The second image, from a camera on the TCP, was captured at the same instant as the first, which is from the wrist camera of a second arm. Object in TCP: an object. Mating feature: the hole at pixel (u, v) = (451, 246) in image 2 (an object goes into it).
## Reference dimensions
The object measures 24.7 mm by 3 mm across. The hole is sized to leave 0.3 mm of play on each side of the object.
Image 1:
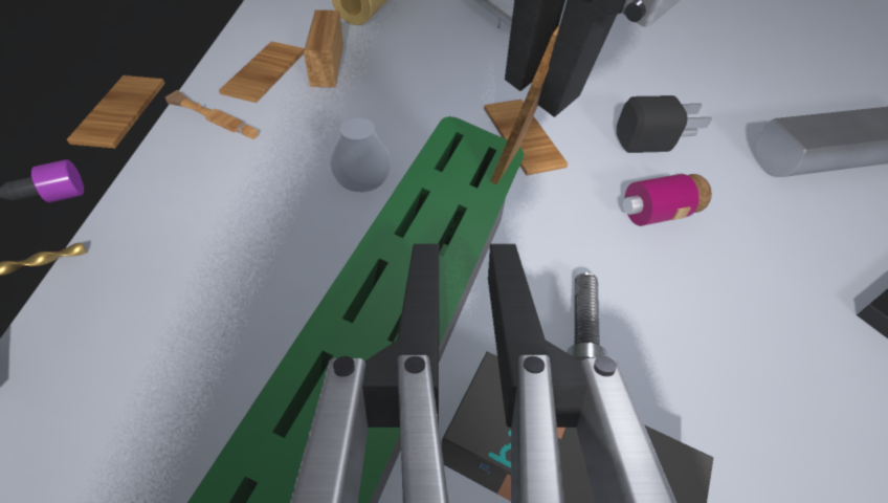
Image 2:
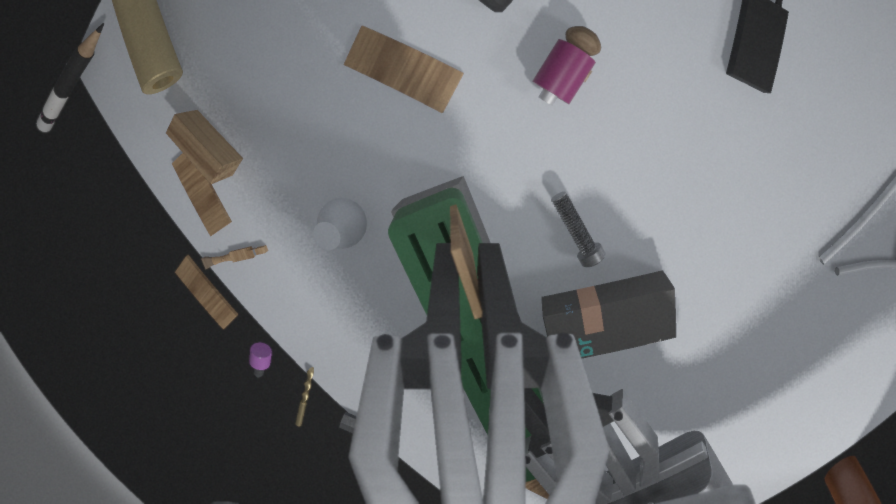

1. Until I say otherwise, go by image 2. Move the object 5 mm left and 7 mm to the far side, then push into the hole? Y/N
No. Roll the object 4 degrees counterclockwise, as seen from its tail end. Then make that move, and guide it straight in.

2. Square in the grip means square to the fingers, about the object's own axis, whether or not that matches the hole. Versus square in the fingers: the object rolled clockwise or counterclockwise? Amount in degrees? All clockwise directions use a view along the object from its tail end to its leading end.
19 degrees counterclockwise
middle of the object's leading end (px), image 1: [504, 165]
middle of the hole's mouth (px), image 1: [483, 166]
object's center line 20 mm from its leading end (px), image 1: [521, 127]
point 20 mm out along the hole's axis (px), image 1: [498, 128]
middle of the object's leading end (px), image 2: [461, 230]
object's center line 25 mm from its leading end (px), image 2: [463, 247]
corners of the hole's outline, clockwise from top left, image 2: [437, 223], [444, 220], [465, 268], [458, 271]
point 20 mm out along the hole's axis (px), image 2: [452, 261]
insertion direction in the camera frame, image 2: [0.00, -0.33, 0.95]
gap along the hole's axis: 0 mm
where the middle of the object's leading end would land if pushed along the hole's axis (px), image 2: [461, 230]
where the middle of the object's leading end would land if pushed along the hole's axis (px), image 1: [504, 165]

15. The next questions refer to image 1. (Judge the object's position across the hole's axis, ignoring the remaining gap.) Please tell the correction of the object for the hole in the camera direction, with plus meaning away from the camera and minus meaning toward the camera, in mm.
-5 mm
